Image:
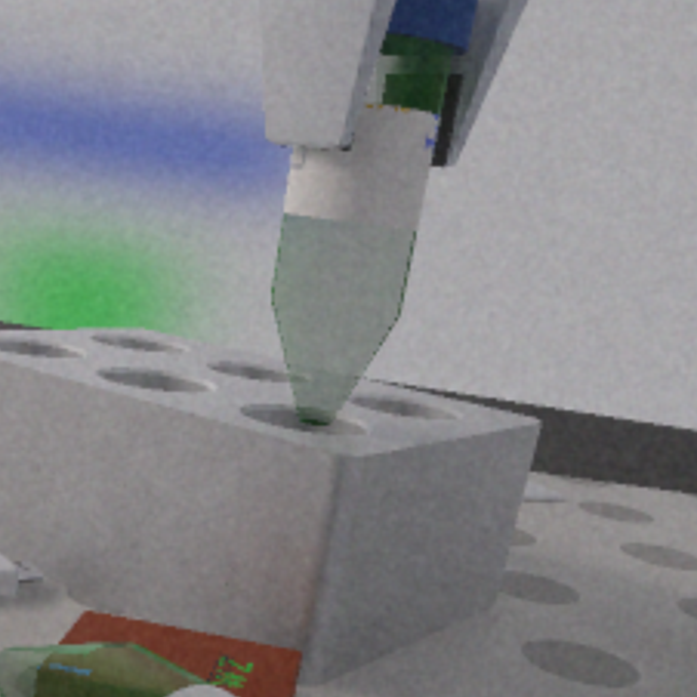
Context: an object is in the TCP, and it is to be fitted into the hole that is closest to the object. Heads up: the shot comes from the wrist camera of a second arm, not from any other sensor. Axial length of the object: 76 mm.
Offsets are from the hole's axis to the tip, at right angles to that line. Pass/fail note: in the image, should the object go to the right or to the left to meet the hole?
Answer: To the left
